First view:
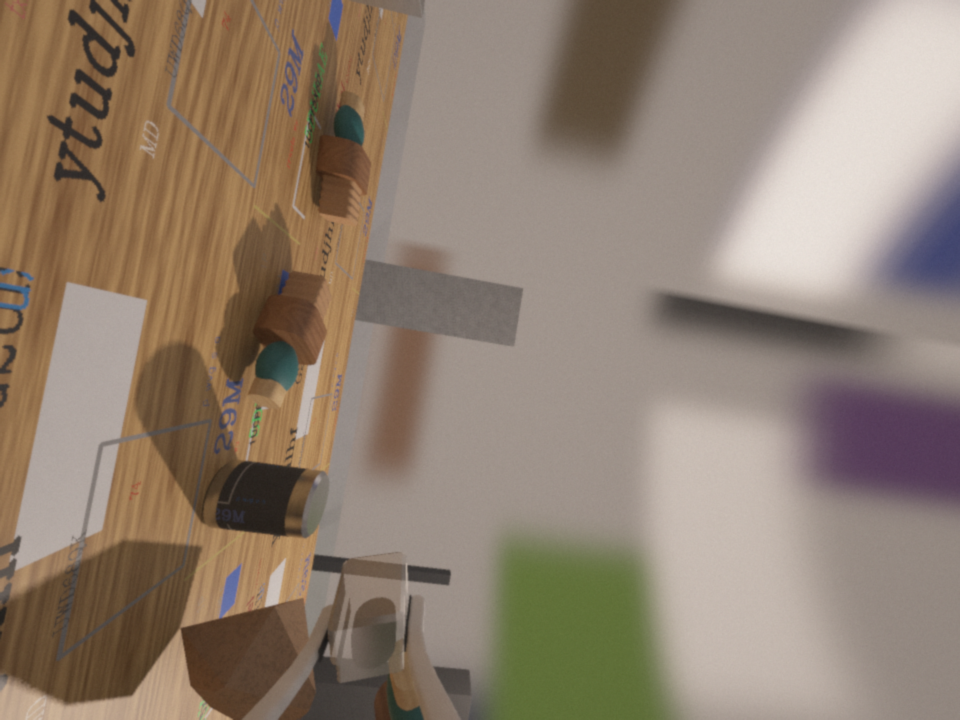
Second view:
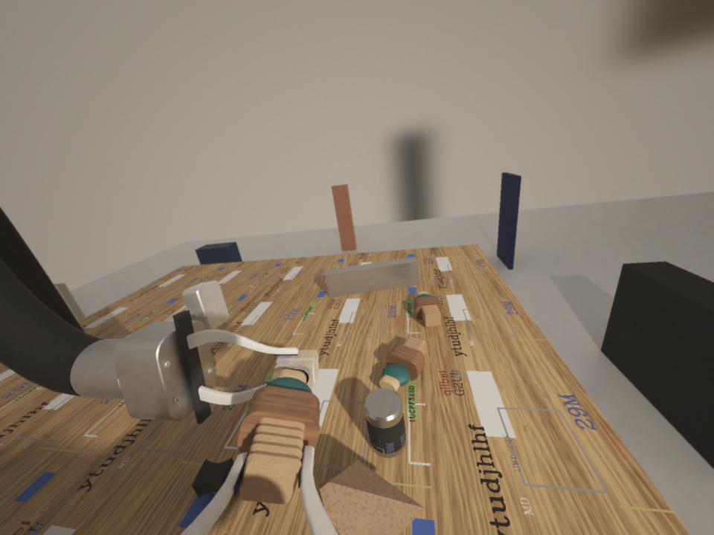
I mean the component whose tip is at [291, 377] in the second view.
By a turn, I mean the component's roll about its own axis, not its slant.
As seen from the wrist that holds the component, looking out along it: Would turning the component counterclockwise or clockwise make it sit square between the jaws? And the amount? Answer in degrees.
16° counterclockwise

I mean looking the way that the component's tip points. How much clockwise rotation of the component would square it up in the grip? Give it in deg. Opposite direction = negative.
-16
